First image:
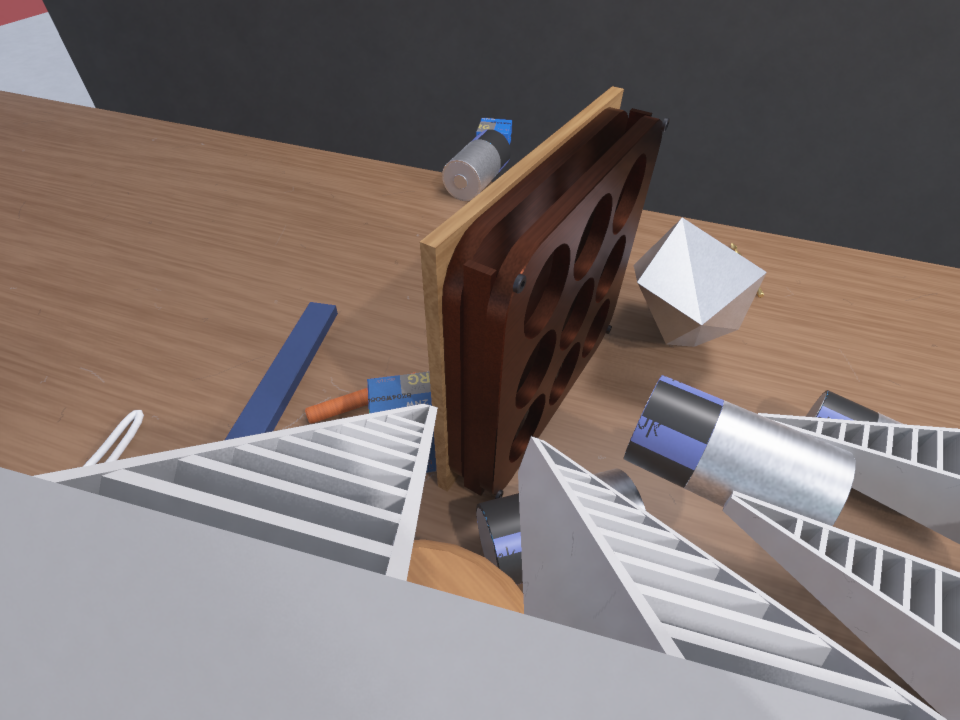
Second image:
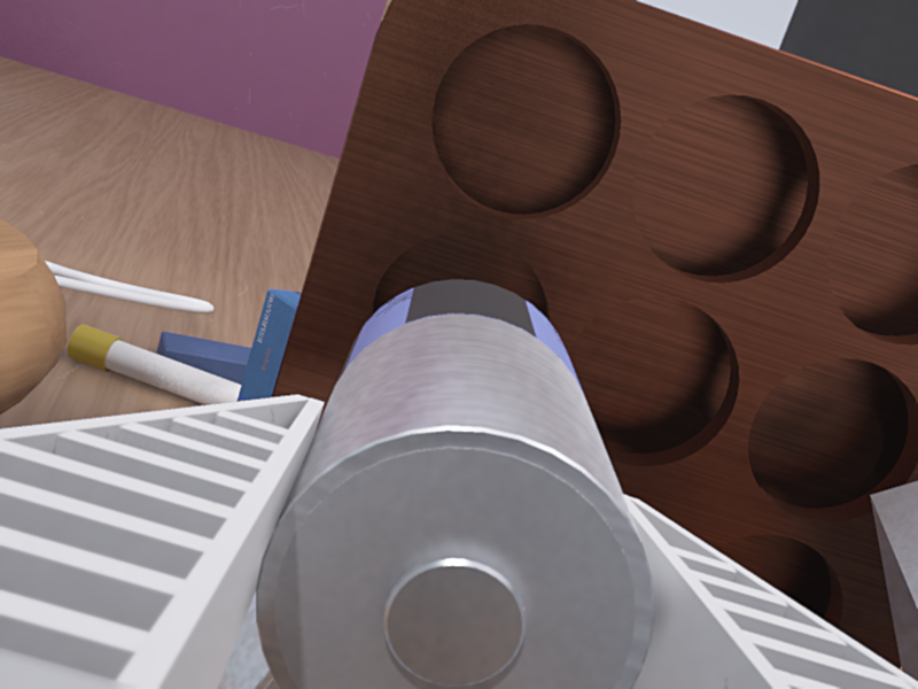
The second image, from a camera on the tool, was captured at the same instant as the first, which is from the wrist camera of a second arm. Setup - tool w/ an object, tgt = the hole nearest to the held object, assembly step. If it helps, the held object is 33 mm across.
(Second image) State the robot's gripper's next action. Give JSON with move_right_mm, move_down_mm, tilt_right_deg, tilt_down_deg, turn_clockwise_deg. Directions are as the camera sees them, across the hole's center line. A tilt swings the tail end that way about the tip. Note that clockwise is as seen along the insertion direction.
{"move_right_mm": 0.0, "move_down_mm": 0.0, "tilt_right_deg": 0, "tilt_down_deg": 0, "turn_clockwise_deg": 0}
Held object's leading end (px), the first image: [642, 417]
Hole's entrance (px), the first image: [536, 369]
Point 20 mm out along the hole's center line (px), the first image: [584, 391]
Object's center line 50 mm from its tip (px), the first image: [790, 483]
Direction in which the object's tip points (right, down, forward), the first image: [-0.85, -0.39, 0.35]
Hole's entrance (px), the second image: [459, 322]
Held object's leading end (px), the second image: [458, 392]
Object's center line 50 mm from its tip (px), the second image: [455, 555]
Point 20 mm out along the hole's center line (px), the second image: [459, 351]
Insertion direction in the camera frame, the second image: [0.01, -0.26, 0.97]
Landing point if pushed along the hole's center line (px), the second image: [459, 322]
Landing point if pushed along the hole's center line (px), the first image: [536, 369]

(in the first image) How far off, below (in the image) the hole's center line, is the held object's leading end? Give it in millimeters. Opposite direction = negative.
0.0
